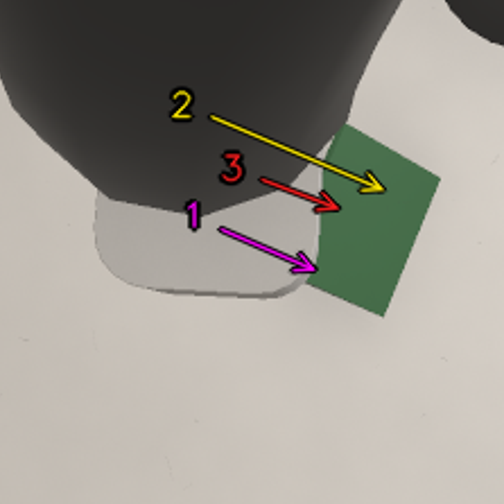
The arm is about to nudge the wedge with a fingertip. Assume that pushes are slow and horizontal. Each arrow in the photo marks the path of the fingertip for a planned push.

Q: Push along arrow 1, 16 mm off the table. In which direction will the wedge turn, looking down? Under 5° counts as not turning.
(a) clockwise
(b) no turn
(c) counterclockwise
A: c
